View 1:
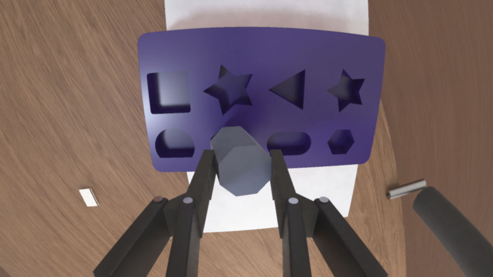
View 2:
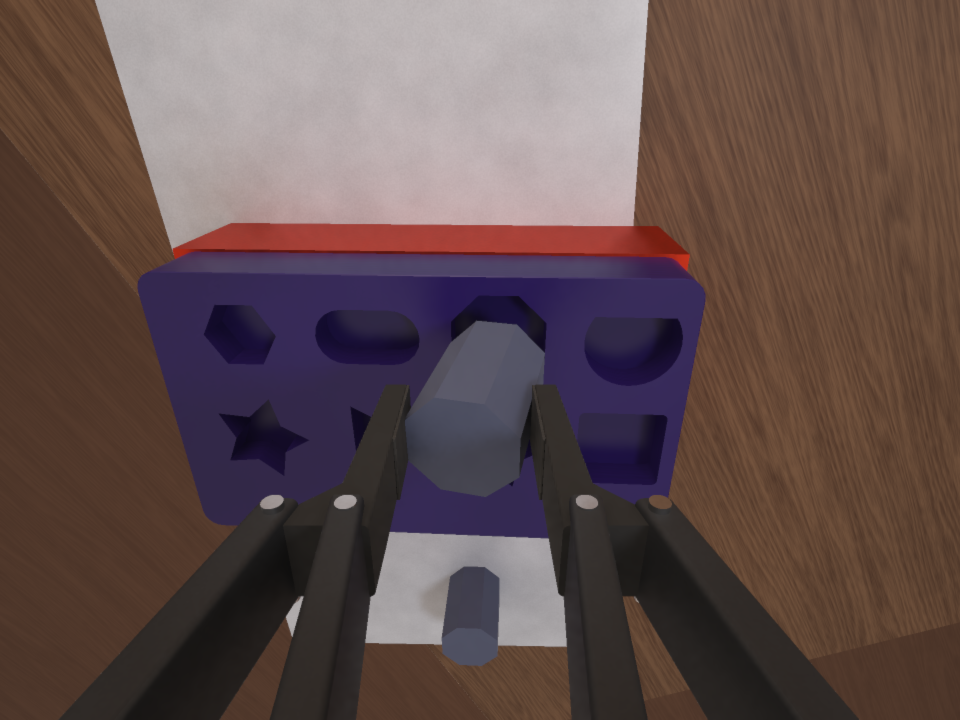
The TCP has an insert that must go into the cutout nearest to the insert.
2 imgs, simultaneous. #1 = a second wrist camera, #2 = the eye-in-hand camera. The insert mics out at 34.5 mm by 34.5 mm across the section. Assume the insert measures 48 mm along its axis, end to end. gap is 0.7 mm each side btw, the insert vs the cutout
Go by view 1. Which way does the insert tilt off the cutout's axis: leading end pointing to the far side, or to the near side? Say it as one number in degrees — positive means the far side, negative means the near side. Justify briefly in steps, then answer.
Leading end at (232, 147)
30 mm back along its center line: (240, 161)
If it were straight, that would be at (232, 165)
The difference has a component of 3.4 px to the near side
At about 1.26 px/mm, that's 3.4 / 1.26 = 2.7 mm
Its back end leans asin(2.7 / 30) = 5° that way, so its leading end points to the far side
=> 5

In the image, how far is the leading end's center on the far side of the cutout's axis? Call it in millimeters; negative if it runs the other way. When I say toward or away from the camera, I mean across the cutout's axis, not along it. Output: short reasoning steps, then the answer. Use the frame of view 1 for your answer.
View 1: leading end at (232, 147), cutout at (231, 145)
View 2: leading end at (496, 365), cutout at (498, 340)
Let g be the gap along the axis, d the offset away from view 1's camera, and s the offset to the right in view 1
s ≈ 0.1 mm
In view 1 it looks 1.3 mm out along the axis: 0.41 g + 0.91 d = 1.3
In view 2 it looks 8.9 mm out along the axis: 0.41 g - 0.91 d + 0.04 s = 8.9
Solving: g = 12.4 mm, d = -4.2 mm
=> -4.2

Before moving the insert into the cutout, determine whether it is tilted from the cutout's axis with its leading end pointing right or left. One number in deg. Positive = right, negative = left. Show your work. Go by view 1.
Leading end at (232, 147)
30 mm back along its center line: (240, 161)
If it were straight, that would be at (232, 165)
The difference has a component of 7.8 px right
At about 1.43 px/mm, that's 7.8 / 1.43 = 5.5 mm
Its back end leans asin(5.5 / 30) = 11° that way, so its leading end points left
=> -11

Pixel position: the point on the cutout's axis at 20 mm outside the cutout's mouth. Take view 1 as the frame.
(232, 156)

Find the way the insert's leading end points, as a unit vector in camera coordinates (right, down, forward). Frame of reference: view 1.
[-0.24, -0.29, 0.93]

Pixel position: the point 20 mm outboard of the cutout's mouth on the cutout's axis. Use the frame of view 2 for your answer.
(496, 364)

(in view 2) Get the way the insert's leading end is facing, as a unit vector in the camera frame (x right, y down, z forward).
[0.24, -0.50, 0.83]

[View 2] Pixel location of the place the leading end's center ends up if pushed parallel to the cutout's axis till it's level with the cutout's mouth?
(497, 350)

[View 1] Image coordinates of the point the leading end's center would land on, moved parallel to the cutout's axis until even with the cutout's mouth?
(231, 141)

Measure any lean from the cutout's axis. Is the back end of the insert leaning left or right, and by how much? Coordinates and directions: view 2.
Left, 10°

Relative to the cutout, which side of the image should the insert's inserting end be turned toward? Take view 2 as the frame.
Left
